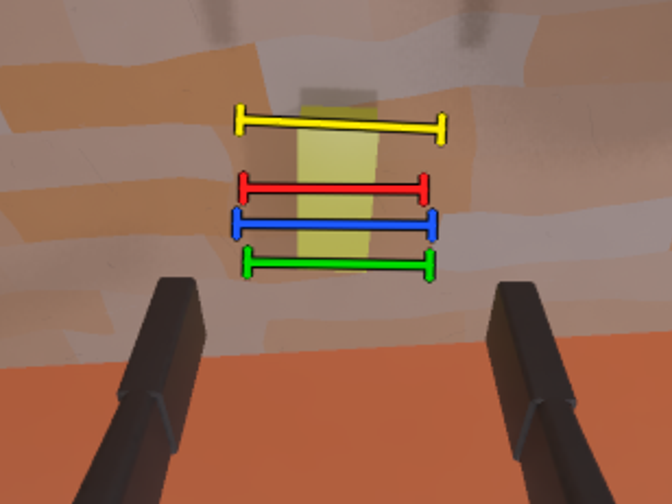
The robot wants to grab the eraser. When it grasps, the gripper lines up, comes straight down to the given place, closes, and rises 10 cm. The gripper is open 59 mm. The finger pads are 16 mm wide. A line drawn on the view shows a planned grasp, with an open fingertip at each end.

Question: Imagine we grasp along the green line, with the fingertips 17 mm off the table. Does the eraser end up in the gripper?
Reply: No
